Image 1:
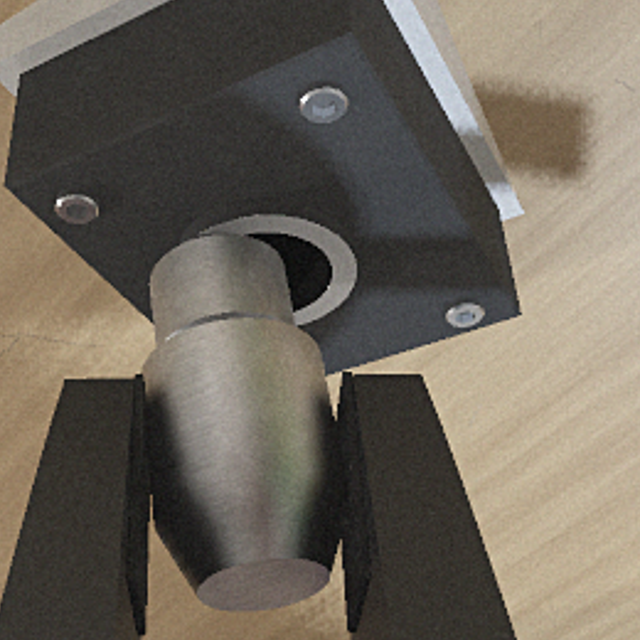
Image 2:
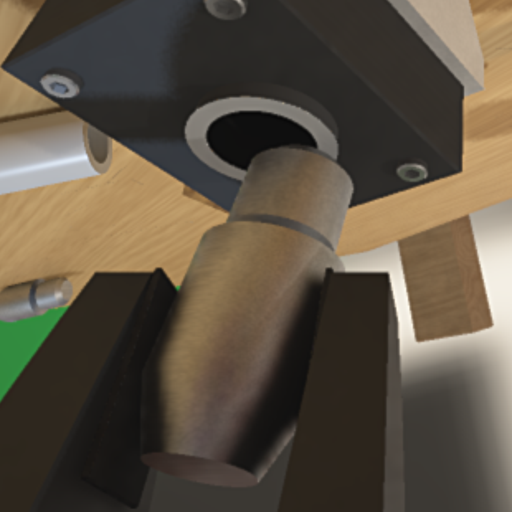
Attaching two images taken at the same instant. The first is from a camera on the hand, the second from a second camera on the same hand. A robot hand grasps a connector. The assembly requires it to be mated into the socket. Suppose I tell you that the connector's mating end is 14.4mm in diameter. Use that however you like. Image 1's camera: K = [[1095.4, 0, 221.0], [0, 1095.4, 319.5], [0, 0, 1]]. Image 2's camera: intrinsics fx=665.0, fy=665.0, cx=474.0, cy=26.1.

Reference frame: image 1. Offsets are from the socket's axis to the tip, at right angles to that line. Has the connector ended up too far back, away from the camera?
No
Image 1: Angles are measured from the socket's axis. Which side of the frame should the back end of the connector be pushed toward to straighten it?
Left
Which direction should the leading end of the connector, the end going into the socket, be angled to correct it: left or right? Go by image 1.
right
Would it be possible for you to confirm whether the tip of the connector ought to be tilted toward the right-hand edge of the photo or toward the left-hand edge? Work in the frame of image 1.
It ought to be tilted toward the right-hand edge.
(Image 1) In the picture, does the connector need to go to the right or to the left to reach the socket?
It needs to go to the right.
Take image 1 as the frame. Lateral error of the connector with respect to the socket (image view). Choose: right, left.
Left
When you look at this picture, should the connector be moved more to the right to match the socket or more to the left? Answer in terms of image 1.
right
